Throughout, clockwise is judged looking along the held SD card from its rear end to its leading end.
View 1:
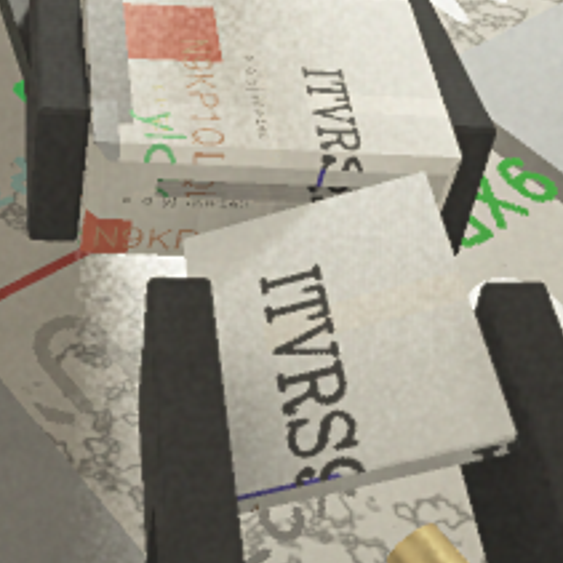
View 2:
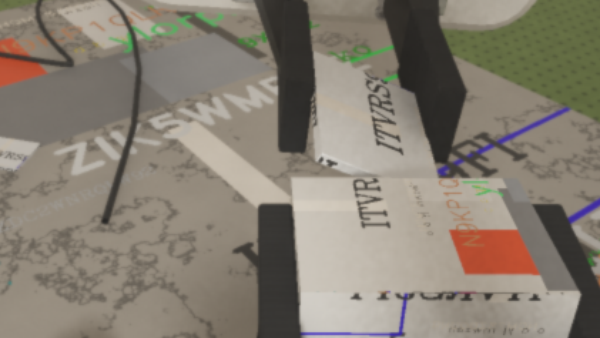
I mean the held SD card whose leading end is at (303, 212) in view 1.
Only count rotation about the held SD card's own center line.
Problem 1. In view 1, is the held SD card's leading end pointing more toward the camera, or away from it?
away
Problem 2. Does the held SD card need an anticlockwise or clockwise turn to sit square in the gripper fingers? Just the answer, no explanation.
clockwise
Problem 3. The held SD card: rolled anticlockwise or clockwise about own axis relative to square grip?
anticlockwise
